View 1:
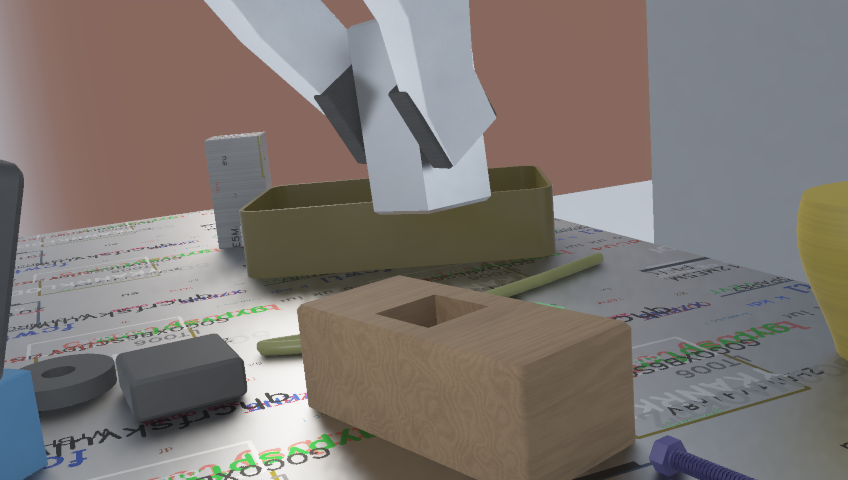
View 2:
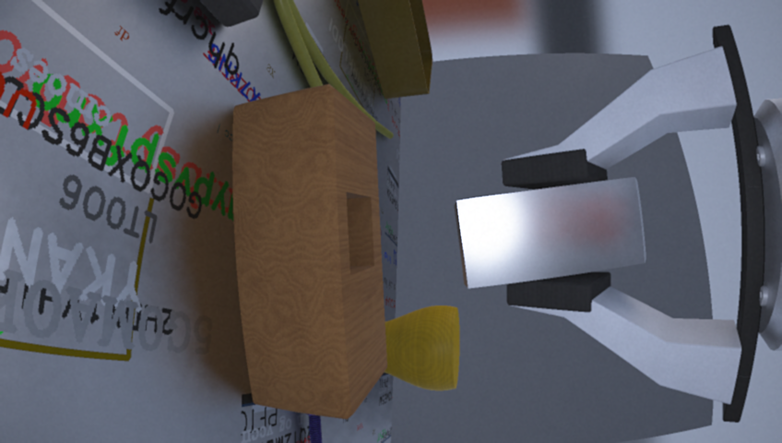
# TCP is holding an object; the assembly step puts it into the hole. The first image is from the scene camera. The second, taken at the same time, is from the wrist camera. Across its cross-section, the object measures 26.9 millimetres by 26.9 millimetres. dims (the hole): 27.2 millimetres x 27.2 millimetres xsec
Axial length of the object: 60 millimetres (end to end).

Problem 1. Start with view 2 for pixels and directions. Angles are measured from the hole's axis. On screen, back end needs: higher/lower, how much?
Lower, 5.1°
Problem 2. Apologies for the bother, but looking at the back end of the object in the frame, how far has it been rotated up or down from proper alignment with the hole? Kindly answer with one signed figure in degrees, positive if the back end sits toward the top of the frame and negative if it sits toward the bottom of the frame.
+5.1°
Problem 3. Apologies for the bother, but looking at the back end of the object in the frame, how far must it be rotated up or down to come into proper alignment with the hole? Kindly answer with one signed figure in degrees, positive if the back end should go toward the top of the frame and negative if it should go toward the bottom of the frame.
-5.1°
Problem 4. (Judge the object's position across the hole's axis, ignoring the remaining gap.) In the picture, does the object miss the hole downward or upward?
It misses downward in the picture.
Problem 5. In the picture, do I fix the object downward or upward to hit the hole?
Fix it upward in the picture.
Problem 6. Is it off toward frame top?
No
